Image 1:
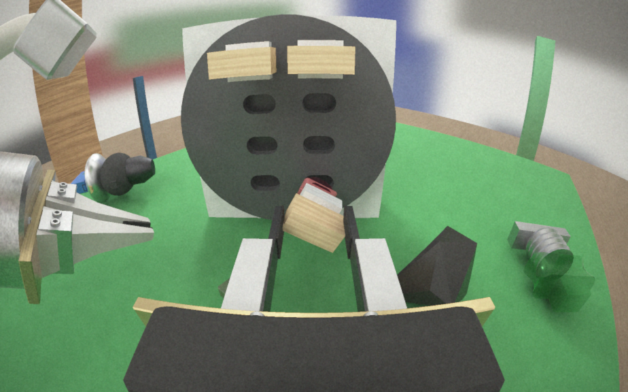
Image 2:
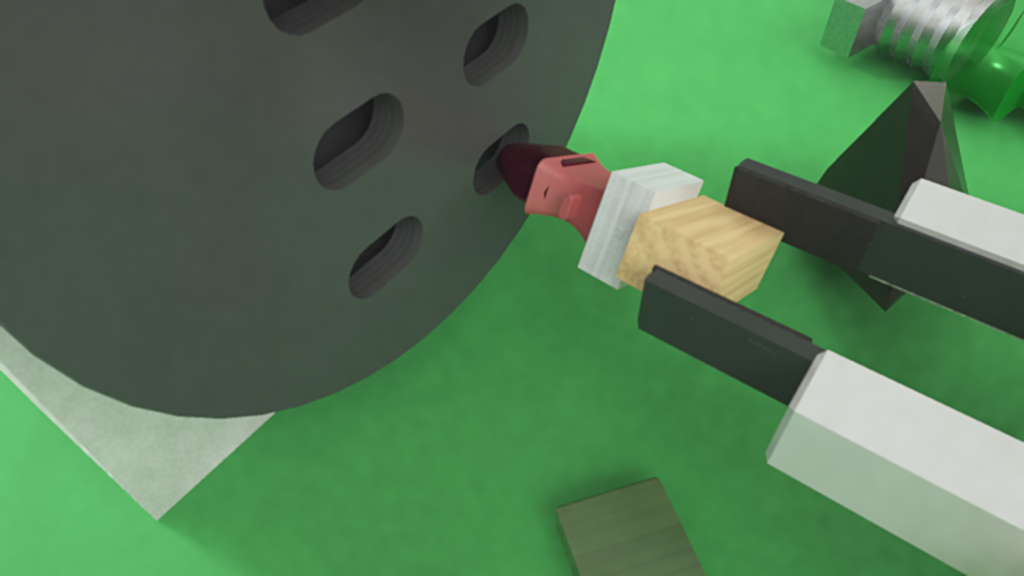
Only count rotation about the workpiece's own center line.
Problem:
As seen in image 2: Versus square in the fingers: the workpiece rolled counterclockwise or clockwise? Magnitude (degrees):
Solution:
27 deg clockwise
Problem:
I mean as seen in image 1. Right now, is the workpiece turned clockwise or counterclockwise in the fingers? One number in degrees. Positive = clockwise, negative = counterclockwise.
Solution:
27
